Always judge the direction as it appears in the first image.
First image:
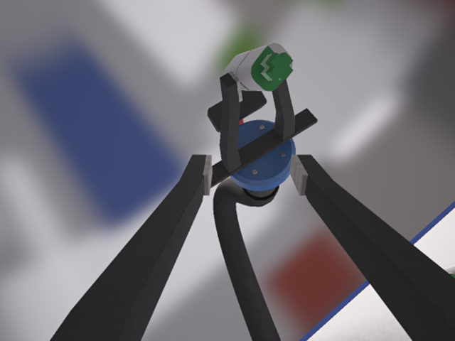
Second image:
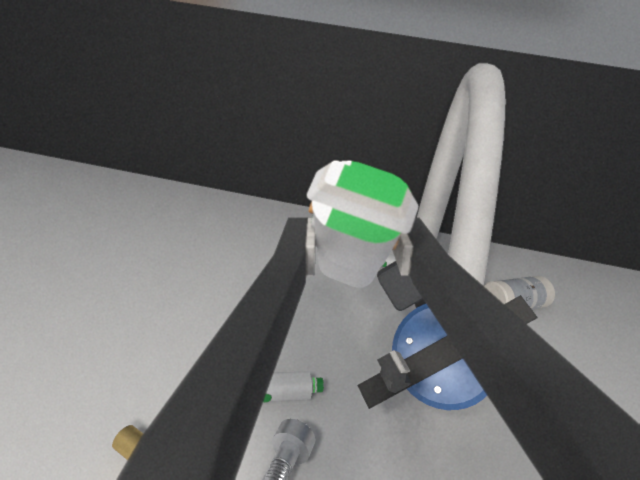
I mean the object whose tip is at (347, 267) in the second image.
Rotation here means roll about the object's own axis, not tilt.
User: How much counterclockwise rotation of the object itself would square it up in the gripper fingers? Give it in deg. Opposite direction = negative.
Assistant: -22

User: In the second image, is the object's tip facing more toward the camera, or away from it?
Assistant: away

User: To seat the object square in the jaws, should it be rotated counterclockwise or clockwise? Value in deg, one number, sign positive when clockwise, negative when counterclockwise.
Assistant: 22
